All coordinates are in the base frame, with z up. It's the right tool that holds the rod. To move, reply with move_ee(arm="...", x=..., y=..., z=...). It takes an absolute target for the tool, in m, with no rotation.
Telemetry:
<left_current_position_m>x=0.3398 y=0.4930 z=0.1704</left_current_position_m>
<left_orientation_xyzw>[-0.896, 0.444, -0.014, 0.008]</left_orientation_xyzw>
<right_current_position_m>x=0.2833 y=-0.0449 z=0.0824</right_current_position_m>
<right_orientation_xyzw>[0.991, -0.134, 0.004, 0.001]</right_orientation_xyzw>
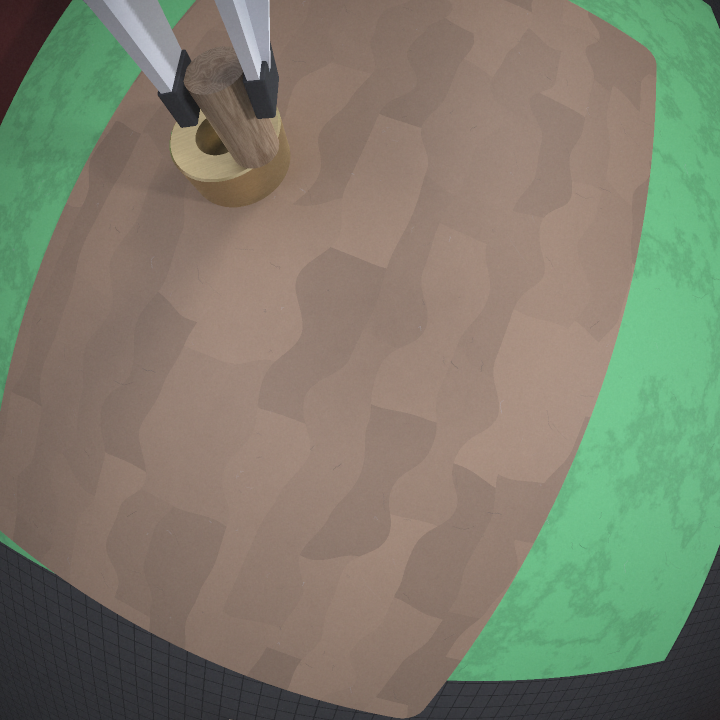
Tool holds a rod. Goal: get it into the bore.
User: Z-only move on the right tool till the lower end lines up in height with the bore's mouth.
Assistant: move_ee(arm="right", x=0.2833, y=-0.0449, z=0.0818)
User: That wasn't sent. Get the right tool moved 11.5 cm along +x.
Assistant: move_ee(arm="right", x=0.3983, y=-0.0449, z=0.0824)
